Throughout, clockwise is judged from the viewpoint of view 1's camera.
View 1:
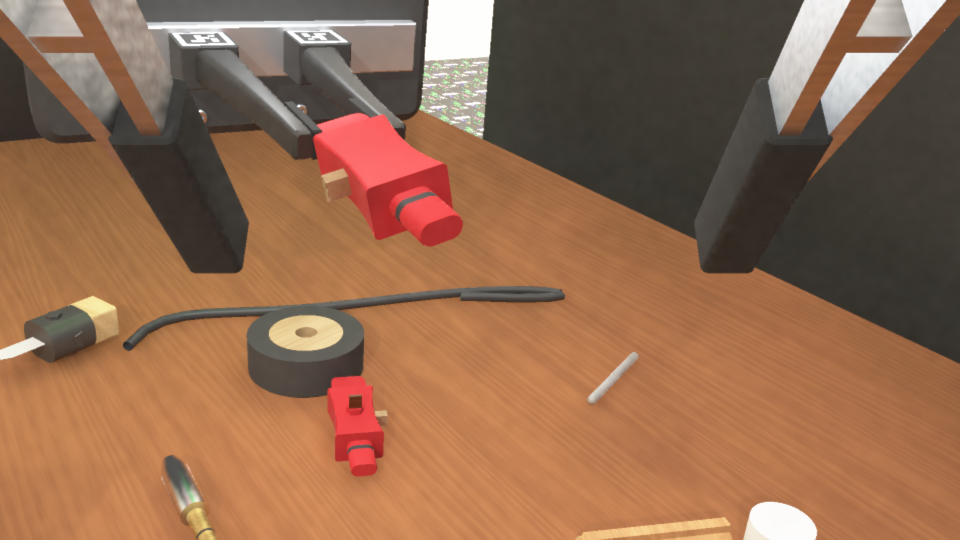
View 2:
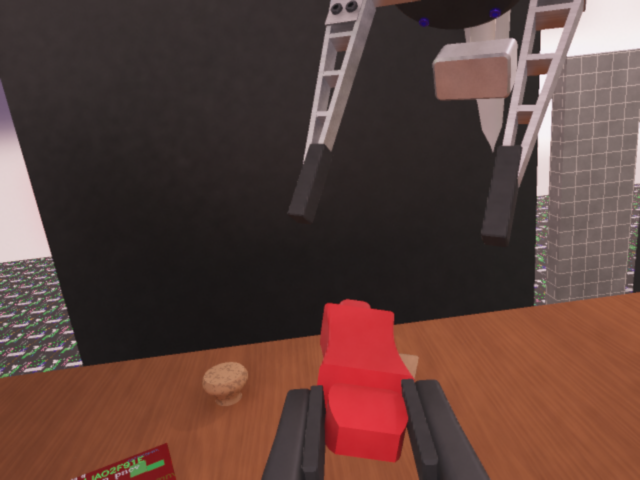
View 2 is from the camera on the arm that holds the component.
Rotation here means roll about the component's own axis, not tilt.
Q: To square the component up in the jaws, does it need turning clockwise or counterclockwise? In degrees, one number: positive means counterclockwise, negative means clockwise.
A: -13.3
